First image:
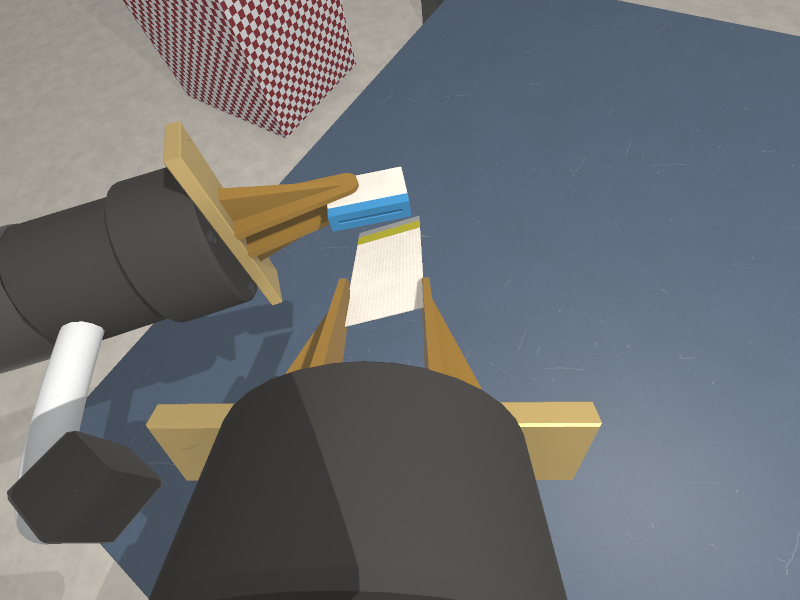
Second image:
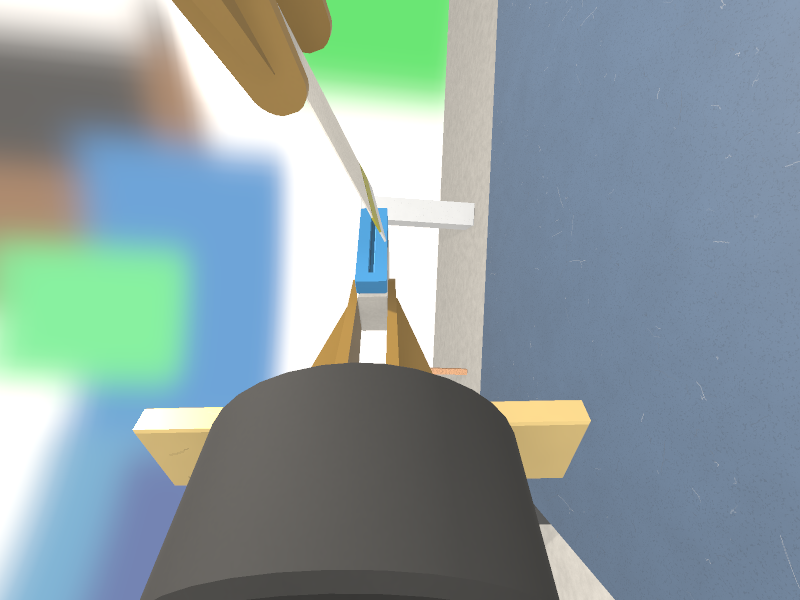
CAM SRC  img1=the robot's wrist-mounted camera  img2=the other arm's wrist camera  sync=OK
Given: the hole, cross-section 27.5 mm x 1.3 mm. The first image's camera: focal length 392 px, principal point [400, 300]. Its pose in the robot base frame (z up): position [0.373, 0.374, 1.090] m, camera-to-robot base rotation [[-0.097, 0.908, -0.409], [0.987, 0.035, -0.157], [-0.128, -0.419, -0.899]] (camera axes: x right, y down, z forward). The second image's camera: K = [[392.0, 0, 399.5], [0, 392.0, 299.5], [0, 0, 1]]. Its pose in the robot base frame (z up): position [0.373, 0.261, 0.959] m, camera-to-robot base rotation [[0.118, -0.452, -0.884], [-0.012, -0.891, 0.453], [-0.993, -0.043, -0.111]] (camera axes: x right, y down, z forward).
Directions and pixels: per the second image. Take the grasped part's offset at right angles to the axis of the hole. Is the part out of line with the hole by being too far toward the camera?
No
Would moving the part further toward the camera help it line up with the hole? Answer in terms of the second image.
Yes
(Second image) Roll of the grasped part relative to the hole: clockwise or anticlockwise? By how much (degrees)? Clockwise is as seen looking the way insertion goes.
Anticlockwise, 10°
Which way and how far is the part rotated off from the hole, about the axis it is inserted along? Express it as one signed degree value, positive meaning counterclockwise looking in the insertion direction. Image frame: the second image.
+10°
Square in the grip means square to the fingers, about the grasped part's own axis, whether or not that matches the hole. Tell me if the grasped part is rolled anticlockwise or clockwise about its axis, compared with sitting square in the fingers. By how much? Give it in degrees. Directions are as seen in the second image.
Anticlockwise, 17°
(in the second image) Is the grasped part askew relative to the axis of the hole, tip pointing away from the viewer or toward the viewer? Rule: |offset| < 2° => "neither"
Away
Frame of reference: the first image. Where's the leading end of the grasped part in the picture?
[389, 225]
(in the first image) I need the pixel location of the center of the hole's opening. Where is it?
[370, 216]
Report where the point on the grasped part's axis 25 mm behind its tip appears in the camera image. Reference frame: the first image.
[386, 256]
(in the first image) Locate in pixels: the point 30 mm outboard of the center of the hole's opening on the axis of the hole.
[378, 271]
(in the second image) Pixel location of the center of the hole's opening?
[372, 241]
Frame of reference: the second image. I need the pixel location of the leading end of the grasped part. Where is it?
[377, 212]
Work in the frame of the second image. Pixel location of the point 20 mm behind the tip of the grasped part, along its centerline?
[350, 161]
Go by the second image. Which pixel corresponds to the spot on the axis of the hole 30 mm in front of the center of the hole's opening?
[365, 149]
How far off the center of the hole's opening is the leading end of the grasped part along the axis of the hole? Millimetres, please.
5.3 mm
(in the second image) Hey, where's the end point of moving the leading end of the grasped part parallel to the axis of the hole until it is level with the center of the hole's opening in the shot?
[378, 226]
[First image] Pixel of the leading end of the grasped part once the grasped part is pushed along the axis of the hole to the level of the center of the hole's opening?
[387, 216]
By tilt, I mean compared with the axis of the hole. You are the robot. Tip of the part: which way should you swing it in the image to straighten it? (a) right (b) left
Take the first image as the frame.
b
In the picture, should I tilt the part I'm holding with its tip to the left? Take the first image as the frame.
Yes
